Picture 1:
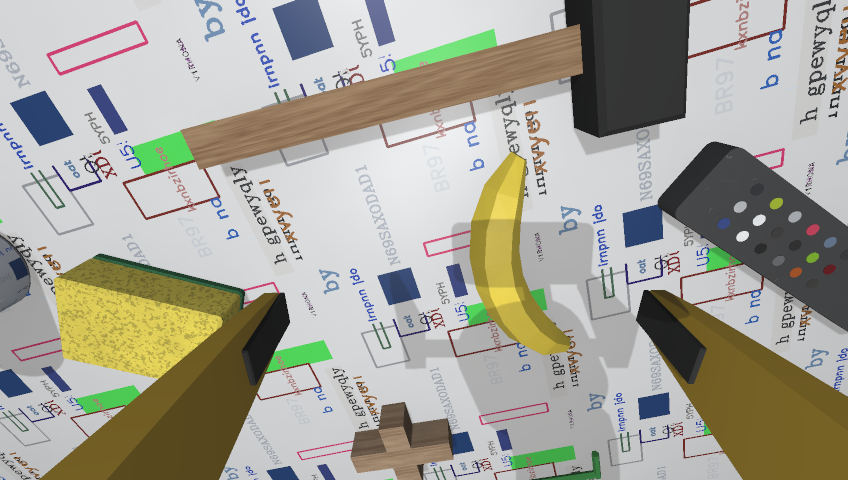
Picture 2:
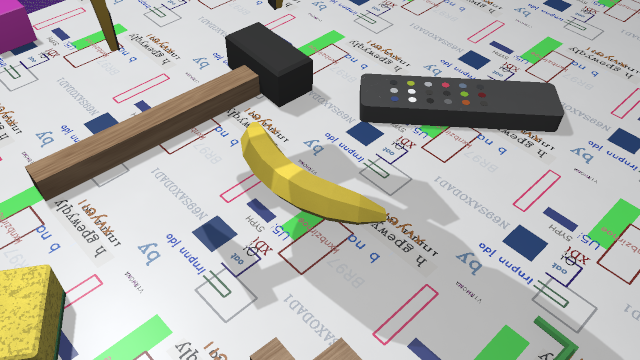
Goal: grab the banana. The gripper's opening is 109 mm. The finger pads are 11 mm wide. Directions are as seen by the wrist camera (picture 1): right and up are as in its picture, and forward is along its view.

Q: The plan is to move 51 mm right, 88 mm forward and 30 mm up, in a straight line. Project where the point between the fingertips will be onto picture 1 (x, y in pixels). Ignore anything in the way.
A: (540, 221)

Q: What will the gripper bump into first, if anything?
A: Nothing

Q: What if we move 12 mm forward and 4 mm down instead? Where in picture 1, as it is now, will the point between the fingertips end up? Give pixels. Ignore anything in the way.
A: (458, 311)

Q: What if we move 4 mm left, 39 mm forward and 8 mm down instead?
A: (442, 308)

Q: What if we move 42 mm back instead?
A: (483, 342)
